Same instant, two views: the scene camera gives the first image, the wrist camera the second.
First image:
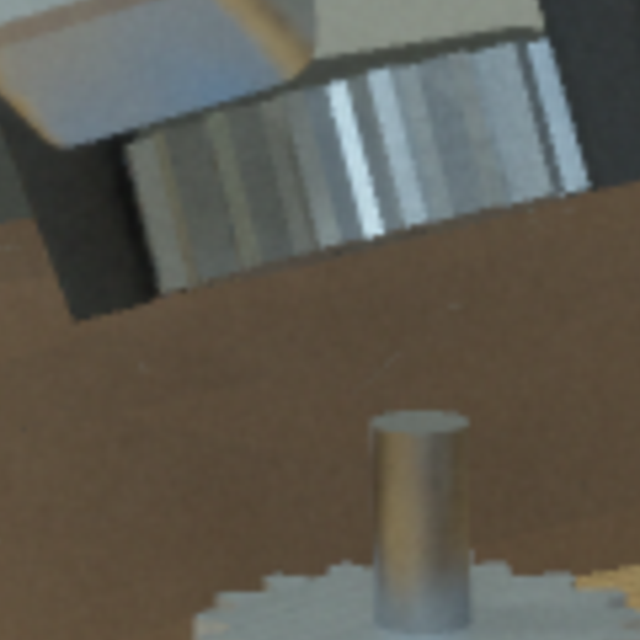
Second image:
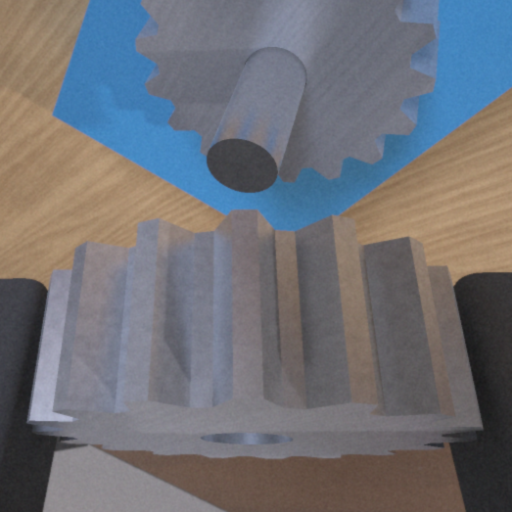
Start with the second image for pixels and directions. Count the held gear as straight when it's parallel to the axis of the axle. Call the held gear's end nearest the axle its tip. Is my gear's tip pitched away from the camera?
No.
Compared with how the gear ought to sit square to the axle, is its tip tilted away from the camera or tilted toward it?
Toward it
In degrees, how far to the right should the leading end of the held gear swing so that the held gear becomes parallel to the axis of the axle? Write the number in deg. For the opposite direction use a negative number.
16.9
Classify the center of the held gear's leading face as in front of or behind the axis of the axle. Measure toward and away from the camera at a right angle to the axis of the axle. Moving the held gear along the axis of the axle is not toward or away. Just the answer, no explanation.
behind
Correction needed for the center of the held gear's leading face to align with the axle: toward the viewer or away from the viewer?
toward
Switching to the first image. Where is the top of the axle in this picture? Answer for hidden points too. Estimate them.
(419, 421)
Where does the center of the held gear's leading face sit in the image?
(378, 241)
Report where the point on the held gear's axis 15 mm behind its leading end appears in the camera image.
(345, 110)
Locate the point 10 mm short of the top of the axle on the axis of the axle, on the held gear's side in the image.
(418, 332)
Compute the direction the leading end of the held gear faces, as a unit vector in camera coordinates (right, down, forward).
[0.23, 0.97, -0.10]
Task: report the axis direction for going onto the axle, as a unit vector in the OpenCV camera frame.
[0.04, 0.99, 0.15]
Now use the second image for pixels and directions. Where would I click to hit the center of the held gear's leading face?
(243, 305)
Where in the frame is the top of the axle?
(241, 167)
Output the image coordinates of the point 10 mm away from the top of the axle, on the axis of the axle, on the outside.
(222, 218)
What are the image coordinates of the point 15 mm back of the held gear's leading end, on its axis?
(246, 423)
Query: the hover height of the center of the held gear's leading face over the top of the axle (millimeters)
19 mm
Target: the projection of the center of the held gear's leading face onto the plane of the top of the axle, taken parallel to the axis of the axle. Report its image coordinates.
(274, 202)
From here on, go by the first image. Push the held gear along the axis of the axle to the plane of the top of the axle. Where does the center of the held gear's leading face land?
(381, 407)
